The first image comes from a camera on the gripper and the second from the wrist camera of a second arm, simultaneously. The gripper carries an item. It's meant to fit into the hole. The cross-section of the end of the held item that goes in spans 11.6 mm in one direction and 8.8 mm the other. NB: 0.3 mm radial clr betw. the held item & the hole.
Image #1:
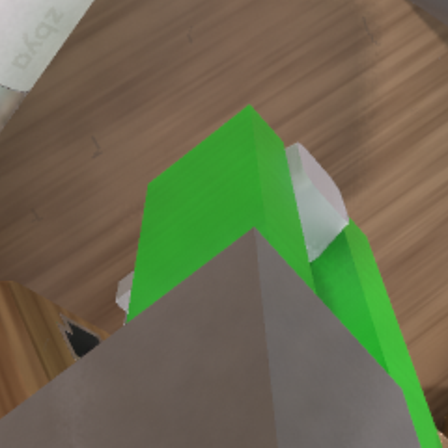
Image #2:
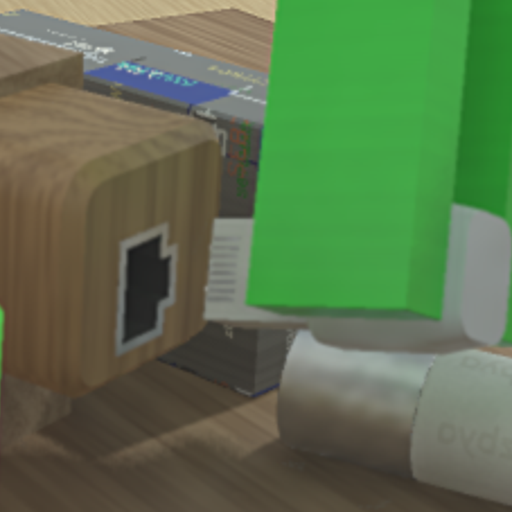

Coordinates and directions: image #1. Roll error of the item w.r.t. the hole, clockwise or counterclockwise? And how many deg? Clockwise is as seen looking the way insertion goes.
Clockwise, 25°

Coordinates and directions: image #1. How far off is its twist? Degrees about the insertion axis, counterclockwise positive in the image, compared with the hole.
-25

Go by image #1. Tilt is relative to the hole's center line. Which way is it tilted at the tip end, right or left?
left

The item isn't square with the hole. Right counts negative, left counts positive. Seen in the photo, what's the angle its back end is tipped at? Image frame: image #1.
-10°

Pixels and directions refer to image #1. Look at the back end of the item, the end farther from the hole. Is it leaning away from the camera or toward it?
Toward it

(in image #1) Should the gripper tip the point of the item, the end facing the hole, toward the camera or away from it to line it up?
Toward the camera

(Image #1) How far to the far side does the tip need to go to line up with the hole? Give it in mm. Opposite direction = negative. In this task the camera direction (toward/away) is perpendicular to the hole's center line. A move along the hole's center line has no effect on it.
4.4

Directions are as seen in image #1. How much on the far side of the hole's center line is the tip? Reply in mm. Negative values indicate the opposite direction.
-4.4

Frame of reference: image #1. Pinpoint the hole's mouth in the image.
(95, 356)

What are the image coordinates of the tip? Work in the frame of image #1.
(141, 318)

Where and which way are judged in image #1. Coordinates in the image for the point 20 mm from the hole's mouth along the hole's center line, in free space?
(186, 256)

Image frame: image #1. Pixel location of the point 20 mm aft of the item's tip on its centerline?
(247, 237)

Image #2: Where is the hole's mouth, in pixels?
(141, 288)

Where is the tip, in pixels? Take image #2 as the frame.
(223, 273)

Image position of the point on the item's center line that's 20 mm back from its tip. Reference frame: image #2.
(374, 276)

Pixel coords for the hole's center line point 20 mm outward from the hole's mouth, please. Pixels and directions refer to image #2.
(285, 333)

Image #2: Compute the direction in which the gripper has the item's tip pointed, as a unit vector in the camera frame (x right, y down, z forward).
[-0.76, 0.00, 0.65]

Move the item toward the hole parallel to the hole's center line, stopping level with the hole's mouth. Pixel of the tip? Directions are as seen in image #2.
(154, 253)

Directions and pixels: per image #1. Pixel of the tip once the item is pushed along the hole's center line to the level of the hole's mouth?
(94, 369)
